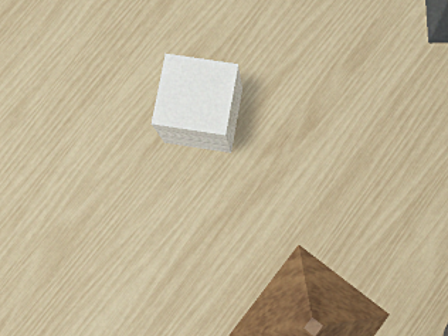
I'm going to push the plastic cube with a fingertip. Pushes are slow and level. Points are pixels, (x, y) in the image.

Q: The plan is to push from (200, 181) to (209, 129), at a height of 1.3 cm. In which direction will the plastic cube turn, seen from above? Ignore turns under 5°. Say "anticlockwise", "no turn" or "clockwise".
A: anticlockwise

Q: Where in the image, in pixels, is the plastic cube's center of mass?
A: (199, 105)

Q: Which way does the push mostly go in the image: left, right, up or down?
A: up
